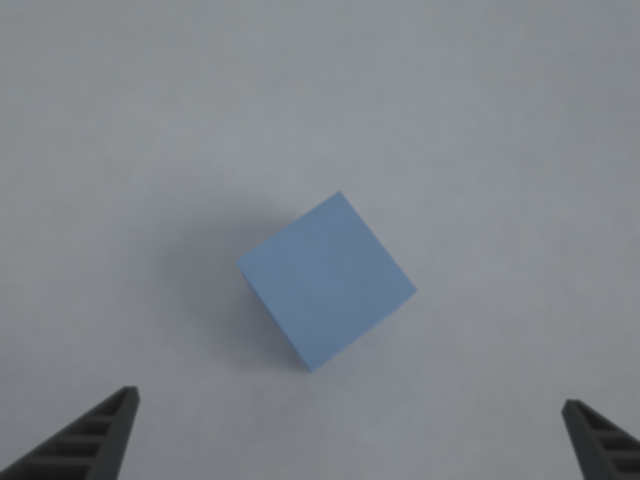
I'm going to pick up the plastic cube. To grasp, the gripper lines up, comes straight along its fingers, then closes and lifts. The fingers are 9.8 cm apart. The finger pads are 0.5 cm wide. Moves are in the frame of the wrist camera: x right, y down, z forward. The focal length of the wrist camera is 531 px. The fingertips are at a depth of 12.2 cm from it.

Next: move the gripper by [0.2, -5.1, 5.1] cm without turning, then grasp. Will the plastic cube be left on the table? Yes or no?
Yes

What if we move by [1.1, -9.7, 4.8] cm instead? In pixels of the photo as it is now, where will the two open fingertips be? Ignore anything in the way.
[223, 45] and [528, 56]

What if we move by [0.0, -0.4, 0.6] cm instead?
[147, 369] and [551, 381]

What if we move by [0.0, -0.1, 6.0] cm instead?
[199, 339] and [484, 347]

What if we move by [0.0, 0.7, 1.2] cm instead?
[155, 407] and [541, 418]

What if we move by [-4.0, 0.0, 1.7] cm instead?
[6, 374] and [381, 386]
